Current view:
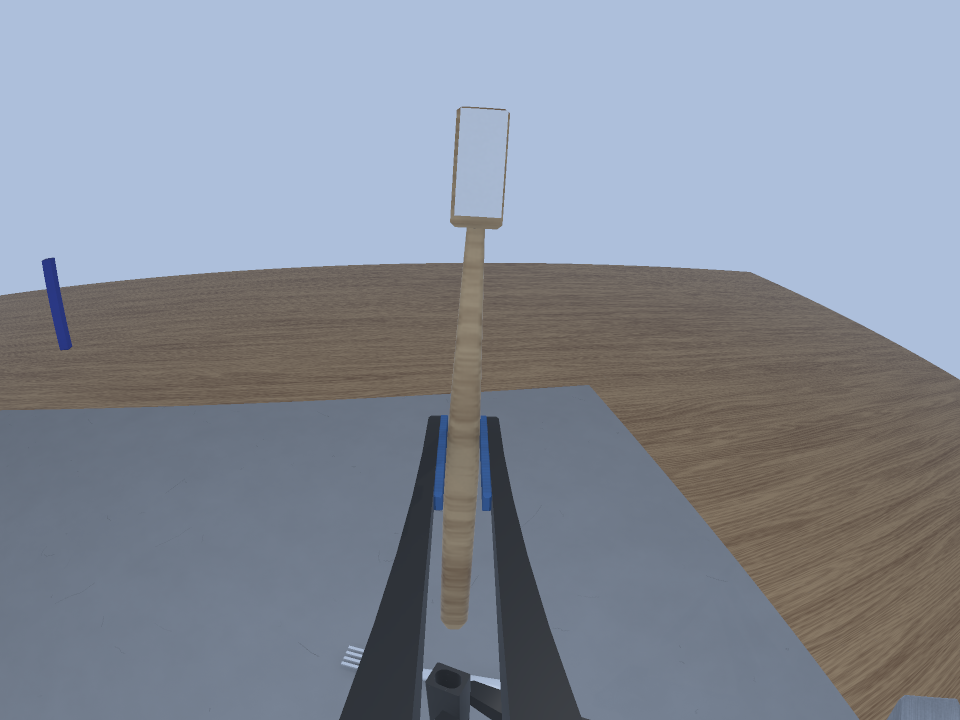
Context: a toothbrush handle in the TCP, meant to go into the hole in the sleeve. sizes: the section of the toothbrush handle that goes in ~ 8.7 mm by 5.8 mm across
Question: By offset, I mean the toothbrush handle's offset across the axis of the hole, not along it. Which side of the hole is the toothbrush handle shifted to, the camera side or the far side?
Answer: The far side, 4.4 mm.
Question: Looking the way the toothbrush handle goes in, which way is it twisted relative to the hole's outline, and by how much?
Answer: Counterclockwise, 24.2°
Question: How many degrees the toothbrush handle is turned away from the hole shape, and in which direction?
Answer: 24.2° counterclockwise
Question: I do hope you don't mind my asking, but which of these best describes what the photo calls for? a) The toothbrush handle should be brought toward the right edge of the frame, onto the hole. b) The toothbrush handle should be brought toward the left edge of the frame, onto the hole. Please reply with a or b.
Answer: b
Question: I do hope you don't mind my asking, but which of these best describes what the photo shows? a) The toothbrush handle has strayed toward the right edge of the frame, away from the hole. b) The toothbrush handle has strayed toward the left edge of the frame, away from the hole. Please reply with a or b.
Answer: a
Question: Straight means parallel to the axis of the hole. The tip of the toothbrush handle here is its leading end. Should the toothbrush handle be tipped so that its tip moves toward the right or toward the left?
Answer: Its tip should move toward the right.
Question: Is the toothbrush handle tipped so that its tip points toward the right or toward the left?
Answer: Its tip points toward the left.
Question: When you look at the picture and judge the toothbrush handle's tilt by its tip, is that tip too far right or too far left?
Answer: The tip is too far left.
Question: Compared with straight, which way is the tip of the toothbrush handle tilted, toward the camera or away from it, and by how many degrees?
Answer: Toward the camera, 4.0°
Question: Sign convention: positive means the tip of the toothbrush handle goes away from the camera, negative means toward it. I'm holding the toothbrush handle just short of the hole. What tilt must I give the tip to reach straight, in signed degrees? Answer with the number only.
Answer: 4.0
